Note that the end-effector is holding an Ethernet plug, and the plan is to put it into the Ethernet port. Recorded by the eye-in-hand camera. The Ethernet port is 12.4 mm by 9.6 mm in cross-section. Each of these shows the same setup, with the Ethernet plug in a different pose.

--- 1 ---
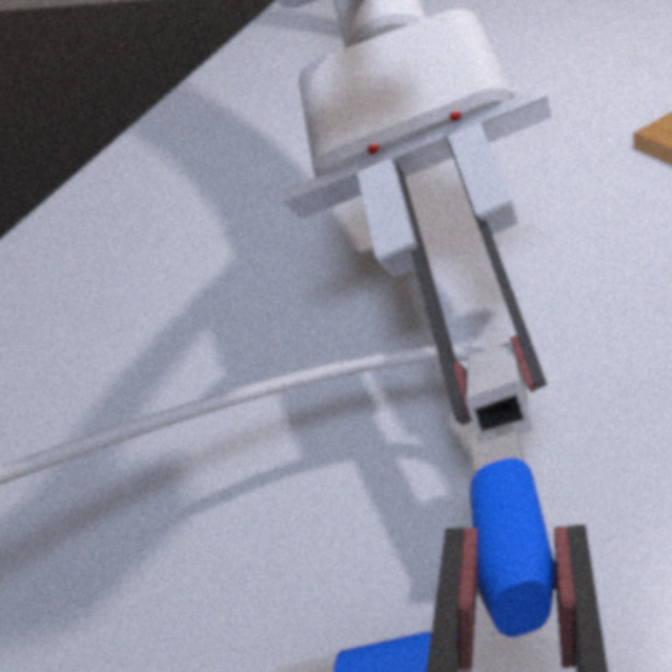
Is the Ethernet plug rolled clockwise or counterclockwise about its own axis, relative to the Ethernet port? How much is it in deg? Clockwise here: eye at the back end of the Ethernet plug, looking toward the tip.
6.5 deg clockwise
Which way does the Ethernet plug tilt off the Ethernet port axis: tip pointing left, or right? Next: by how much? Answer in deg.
4.5 deg left
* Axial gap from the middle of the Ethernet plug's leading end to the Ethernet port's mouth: 21.8 mm

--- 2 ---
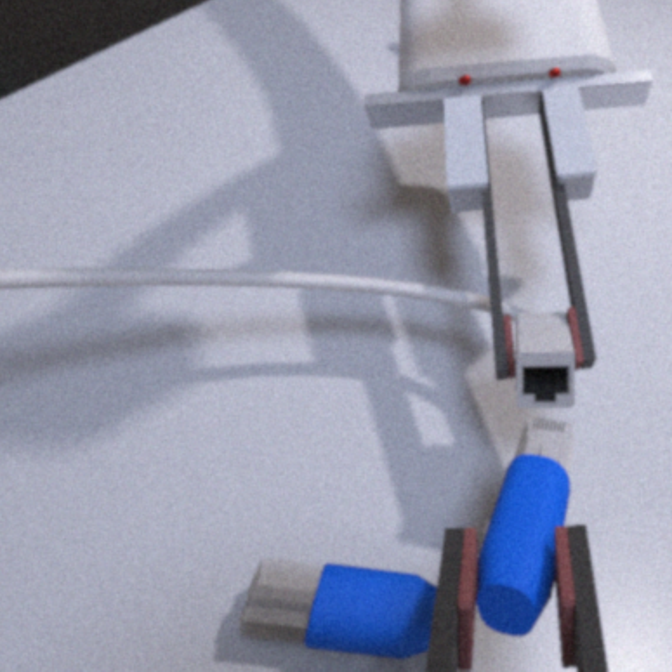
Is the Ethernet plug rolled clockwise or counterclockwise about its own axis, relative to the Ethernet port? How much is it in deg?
0.4 deg counterclockwise
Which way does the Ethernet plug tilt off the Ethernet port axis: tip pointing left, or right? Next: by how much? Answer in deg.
14.5 deg right
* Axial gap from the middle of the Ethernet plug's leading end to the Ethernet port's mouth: 12.1 mm

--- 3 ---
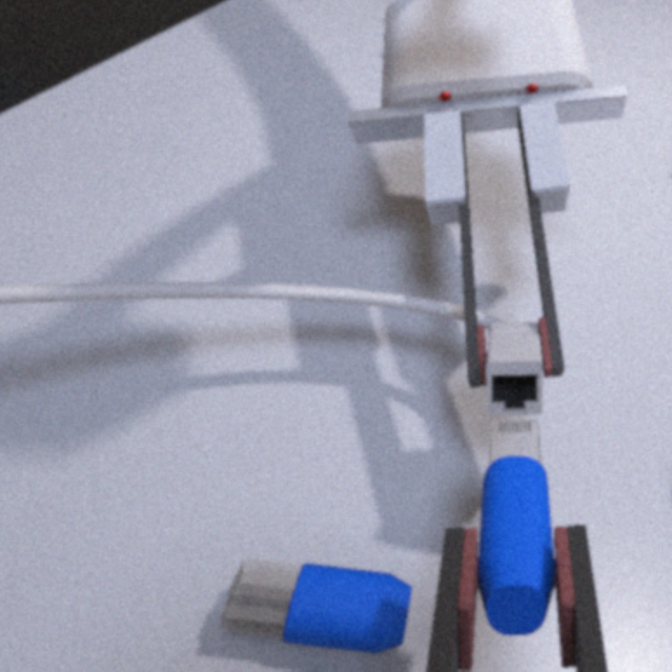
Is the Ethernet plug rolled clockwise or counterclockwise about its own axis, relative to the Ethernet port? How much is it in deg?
0.0 deg
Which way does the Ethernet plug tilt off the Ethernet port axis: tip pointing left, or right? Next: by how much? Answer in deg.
0.0 deg
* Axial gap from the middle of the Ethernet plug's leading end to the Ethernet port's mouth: 18.6 mm

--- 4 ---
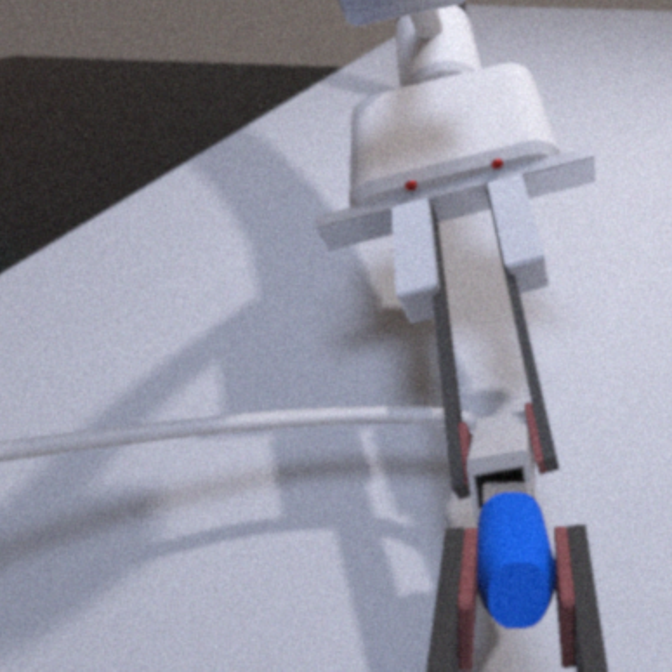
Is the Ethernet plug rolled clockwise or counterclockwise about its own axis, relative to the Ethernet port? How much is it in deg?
9.0 deg clockwise
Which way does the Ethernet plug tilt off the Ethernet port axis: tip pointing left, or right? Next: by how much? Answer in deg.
3.8 deg left
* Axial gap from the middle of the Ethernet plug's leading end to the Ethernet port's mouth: 6.5 mm

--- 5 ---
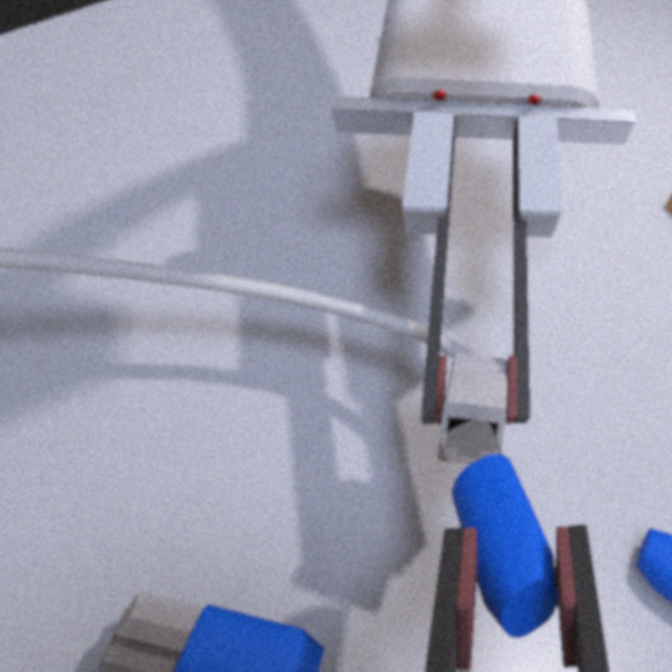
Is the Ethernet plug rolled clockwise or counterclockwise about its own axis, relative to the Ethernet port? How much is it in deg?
22.4 deg counterclockwise
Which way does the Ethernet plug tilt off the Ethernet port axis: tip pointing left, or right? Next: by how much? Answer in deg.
19.4 deg left
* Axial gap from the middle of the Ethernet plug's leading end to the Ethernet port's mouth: 2.8 mm

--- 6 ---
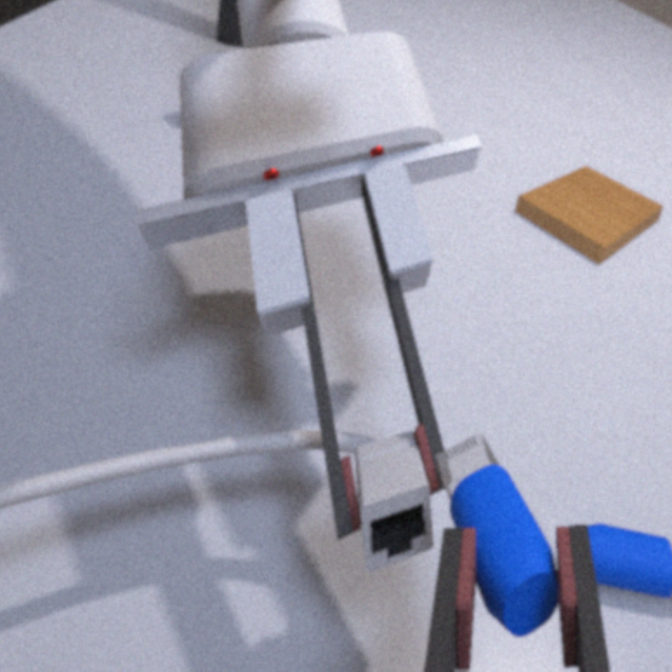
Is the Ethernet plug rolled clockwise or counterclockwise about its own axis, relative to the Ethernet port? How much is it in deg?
8.9 deg counterclockwise
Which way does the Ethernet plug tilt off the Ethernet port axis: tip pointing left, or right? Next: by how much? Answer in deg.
2.2 deg left
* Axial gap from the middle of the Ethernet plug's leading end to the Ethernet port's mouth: 0.4 mm
